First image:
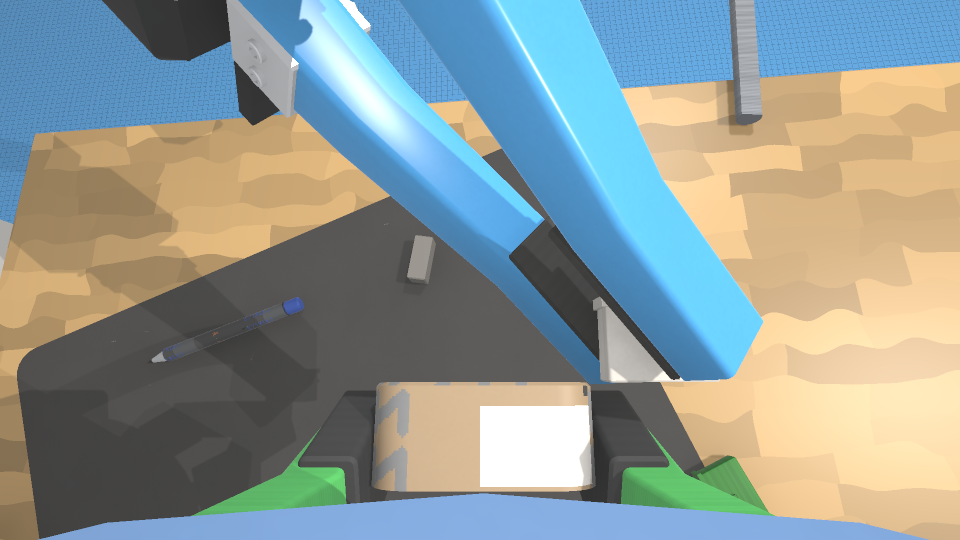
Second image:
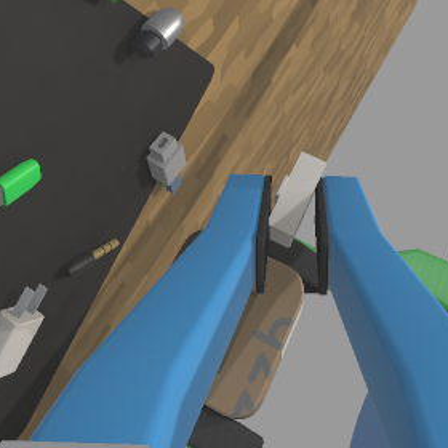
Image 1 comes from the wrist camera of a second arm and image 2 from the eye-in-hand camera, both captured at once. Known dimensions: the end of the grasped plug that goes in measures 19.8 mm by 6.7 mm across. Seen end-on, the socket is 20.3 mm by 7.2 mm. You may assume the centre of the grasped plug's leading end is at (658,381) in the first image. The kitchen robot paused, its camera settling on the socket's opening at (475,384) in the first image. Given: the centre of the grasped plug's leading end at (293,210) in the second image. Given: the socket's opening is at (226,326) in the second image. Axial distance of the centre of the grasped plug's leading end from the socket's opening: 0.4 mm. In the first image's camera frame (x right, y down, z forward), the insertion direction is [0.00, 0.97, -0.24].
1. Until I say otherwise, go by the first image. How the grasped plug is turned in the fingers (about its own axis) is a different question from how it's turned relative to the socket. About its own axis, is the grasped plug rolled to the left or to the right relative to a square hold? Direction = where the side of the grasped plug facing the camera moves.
left
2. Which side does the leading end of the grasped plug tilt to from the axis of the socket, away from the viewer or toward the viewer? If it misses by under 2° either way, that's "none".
away
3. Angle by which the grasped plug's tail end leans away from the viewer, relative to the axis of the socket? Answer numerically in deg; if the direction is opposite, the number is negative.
-4
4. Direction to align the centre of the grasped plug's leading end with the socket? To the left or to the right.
left
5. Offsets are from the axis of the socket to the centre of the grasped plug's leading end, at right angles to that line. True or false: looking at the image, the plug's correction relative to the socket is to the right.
False
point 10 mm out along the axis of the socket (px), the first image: (475,331)
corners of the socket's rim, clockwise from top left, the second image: (233,281), (258,293), (218,376), (192,361)
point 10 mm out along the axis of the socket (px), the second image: (222,319)
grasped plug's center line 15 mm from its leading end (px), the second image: (297,192)
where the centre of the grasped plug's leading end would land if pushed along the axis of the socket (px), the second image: (293,211)
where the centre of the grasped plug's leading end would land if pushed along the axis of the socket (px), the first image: (658,383)
